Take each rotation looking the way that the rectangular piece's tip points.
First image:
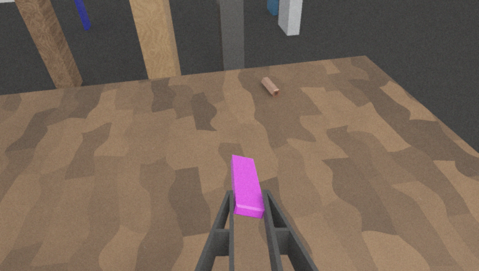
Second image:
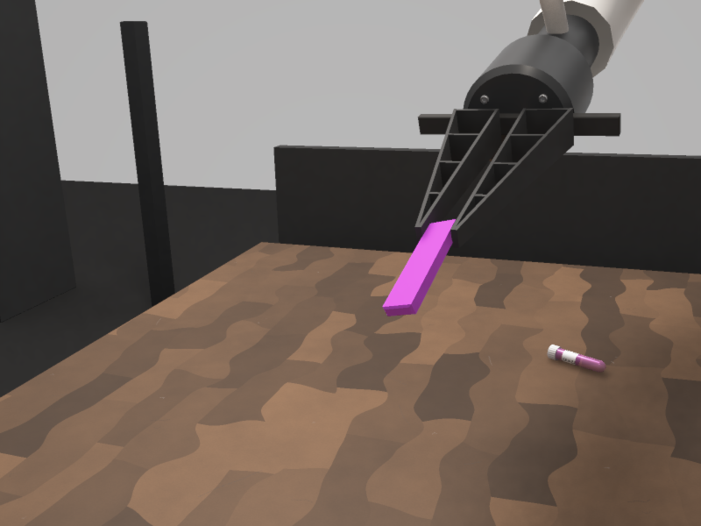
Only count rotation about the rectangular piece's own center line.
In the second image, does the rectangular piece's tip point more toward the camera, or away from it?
toward
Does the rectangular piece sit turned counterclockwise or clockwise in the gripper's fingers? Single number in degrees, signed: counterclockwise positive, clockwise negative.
-14
